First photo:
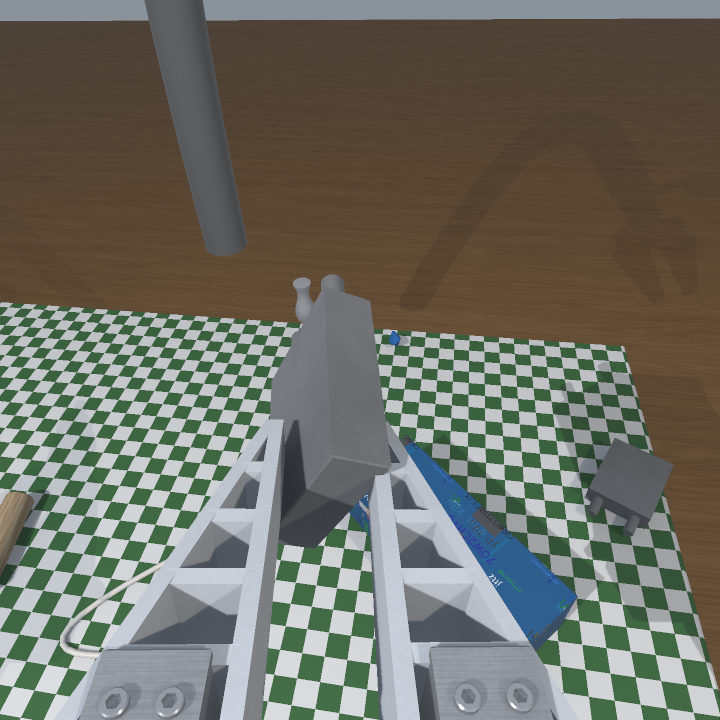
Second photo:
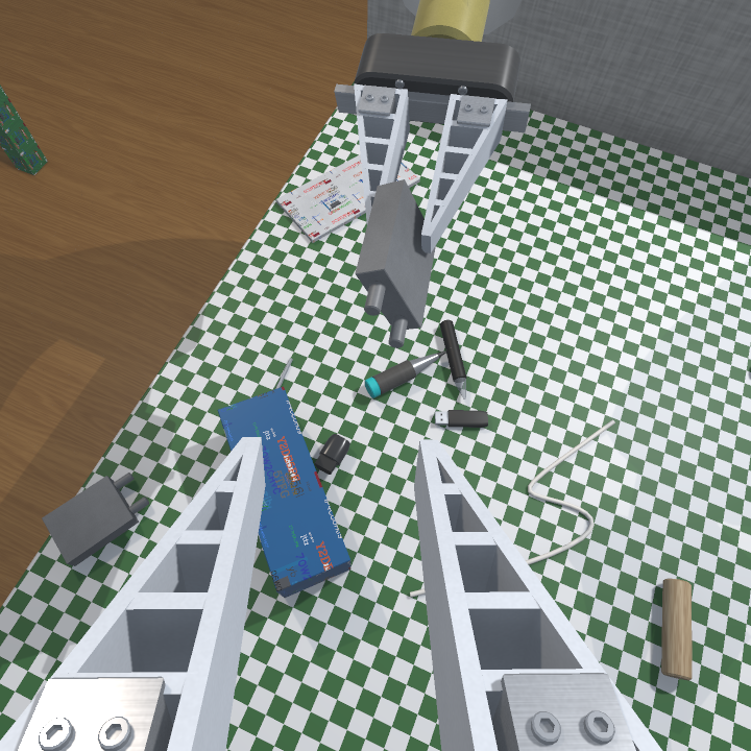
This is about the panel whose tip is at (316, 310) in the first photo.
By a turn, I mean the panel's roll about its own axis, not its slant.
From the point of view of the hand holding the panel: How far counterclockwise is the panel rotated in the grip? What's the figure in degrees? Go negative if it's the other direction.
-22.7
